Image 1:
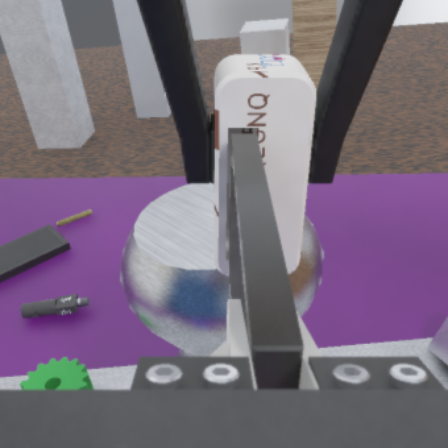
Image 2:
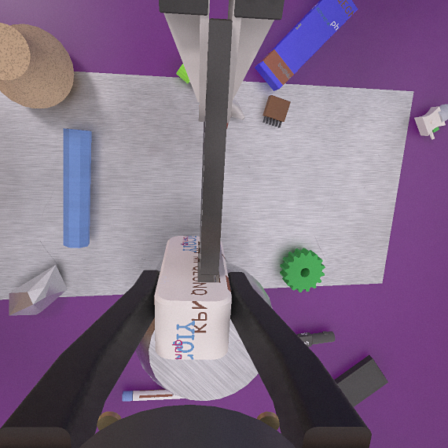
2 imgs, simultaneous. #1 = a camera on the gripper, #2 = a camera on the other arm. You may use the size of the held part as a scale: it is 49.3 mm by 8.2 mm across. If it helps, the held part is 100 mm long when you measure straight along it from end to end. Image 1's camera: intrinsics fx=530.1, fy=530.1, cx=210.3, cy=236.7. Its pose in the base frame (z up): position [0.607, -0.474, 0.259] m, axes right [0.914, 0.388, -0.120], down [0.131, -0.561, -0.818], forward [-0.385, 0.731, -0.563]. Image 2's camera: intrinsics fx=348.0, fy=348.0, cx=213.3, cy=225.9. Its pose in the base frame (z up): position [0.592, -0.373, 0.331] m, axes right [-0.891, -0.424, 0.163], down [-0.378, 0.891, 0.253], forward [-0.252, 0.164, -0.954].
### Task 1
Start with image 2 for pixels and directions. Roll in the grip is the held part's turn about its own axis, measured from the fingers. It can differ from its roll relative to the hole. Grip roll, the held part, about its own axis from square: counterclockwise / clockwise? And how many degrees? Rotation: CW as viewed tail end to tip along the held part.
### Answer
0°
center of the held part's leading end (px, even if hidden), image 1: (241, 202)
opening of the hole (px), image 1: (241, 198)
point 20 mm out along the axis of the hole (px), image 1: (244, 226)
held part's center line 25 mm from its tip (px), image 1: (245, 239)
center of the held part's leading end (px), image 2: (207, 253)
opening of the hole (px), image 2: (207, 258)
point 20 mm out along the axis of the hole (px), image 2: (209, 221)
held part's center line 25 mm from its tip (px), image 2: (209, 206)
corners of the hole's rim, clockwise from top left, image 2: (198, 240), (215, 241), (220, 282), (197, 282)
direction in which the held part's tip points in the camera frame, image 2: [-0.04, 0.95, 0.32]
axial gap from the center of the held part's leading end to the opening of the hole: 0.003 m
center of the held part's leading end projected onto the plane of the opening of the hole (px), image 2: (207, 258)
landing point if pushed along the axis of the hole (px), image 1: (241, 198)
